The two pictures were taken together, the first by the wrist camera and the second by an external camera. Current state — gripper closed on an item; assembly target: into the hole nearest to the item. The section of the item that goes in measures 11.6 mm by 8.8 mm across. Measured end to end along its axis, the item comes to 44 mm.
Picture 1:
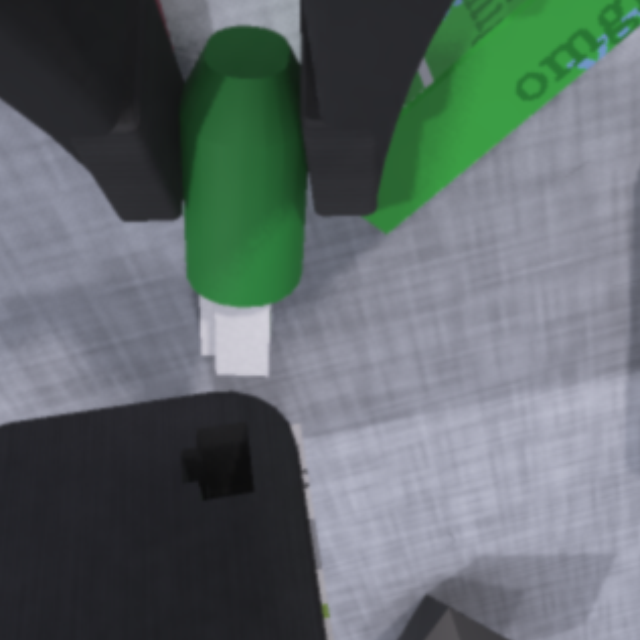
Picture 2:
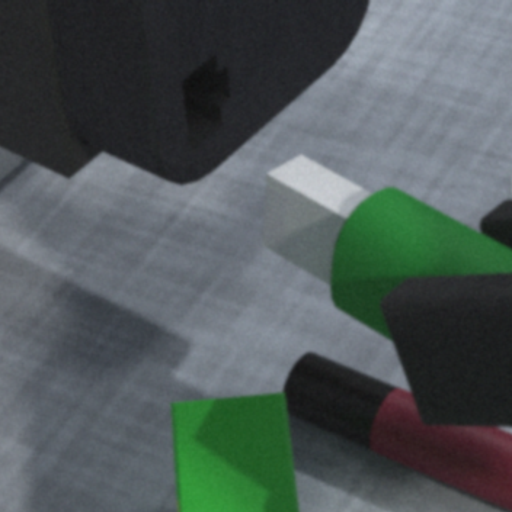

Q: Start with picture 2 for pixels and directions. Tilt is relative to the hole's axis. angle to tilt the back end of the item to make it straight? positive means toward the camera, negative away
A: -4°
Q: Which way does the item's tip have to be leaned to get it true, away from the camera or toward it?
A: Toward
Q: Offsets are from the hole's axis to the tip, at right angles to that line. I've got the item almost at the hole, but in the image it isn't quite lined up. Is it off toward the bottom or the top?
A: bottom
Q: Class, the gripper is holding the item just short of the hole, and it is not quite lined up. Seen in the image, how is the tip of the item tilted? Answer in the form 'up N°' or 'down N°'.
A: up 5°
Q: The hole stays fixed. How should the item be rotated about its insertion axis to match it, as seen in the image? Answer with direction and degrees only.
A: counterclockwise 8 degrees
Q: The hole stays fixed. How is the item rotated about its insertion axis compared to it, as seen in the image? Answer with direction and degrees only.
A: clockwise 8 degrees
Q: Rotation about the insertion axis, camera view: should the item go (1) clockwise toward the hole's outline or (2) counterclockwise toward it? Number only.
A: 2
